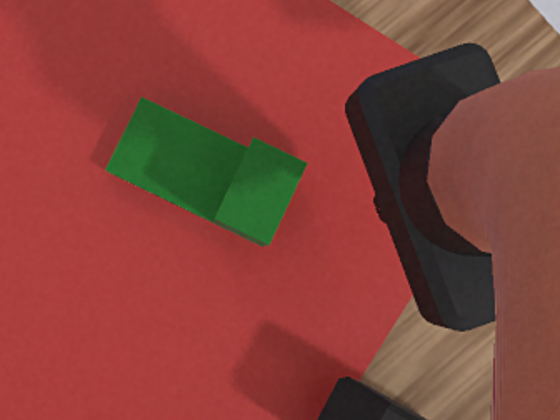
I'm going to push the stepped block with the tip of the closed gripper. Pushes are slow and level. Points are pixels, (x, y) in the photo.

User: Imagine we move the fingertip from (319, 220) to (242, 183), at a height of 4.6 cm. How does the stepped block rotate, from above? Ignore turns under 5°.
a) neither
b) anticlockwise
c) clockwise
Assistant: a
